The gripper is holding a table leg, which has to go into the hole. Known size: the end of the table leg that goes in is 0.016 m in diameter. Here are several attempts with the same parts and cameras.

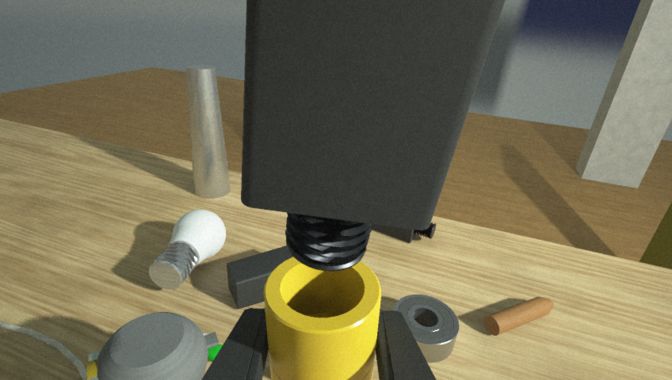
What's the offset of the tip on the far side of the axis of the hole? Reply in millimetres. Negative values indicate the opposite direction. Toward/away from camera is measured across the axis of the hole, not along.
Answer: 0

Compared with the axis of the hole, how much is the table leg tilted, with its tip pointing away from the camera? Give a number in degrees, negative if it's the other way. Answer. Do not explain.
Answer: 6.6

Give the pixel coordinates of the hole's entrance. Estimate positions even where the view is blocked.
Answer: [322, 285]

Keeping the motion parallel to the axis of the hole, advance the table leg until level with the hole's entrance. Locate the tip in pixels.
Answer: [325, 286]

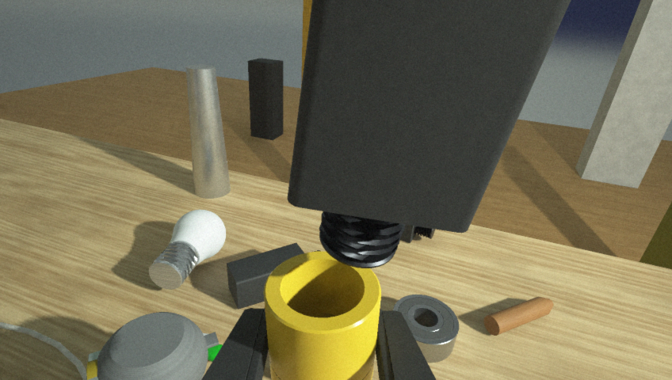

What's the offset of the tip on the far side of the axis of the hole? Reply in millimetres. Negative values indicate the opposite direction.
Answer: 2

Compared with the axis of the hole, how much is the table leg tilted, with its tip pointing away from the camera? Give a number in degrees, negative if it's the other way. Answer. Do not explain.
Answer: 7.9

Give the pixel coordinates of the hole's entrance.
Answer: [322, 285]

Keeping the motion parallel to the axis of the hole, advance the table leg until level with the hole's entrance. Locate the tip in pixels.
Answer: [355, 280]

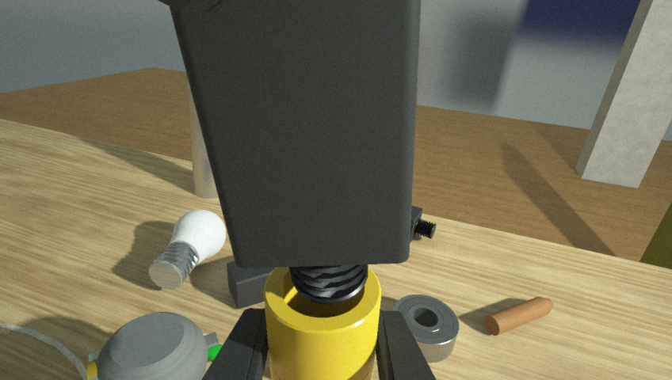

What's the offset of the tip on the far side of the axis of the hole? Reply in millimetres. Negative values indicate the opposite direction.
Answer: 1

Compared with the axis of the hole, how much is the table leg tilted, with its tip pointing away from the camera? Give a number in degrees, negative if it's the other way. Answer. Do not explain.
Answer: 7.0

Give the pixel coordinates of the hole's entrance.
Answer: [322, 285]

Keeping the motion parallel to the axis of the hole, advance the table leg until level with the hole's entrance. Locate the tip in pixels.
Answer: [329, 282]

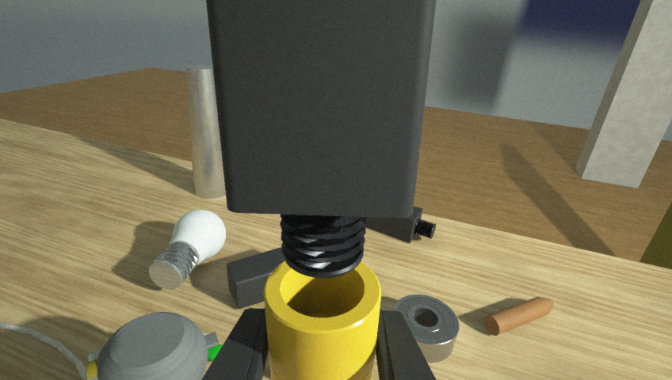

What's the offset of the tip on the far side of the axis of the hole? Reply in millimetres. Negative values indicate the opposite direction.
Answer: -1

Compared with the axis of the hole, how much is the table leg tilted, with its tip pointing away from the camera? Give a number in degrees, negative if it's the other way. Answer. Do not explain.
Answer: -0.1

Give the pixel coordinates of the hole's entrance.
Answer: [322, 285]

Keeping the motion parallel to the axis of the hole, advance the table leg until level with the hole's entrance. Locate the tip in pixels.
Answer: [322, 287]

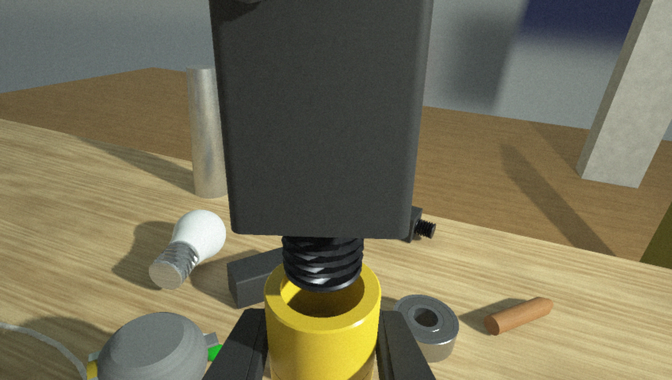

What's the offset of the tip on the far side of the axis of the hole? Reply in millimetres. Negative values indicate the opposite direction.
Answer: 0

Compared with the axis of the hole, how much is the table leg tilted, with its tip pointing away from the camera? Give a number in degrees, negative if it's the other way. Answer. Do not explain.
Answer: -0.1

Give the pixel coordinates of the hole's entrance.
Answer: [322, 285]

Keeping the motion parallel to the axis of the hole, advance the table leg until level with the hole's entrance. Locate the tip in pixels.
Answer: [322, 285]

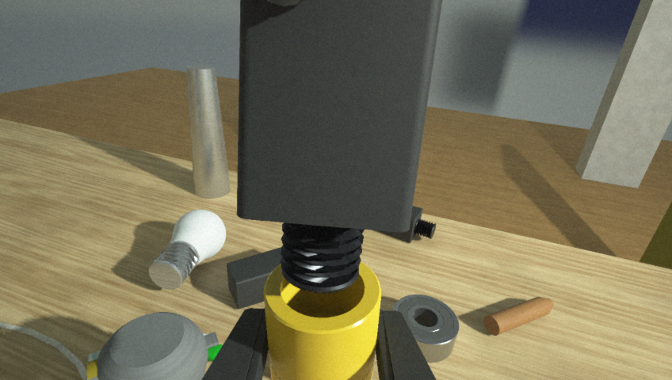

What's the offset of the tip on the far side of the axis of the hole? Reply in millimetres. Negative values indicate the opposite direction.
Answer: 0

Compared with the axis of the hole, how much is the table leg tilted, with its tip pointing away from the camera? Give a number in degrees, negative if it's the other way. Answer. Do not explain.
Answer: -7.0

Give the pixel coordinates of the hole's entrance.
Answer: [322, 285]

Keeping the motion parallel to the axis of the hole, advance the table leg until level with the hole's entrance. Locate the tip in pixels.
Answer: [319, 285]

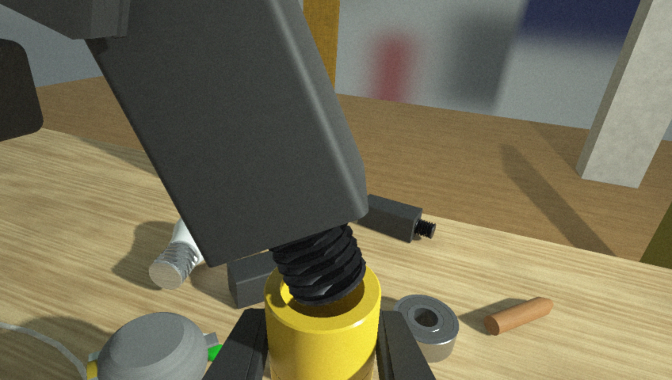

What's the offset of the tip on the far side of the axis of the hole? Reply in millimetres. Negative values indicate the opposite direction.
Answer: -2

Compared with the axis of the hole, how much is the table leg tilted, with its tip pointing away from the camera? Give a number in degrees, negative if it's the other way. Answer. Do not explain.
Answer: -7.7

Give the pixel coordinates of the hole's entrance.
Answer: [322, 285]

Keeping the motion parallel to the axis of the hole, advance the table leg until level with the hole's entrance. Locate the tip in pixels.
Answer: [329, 293]
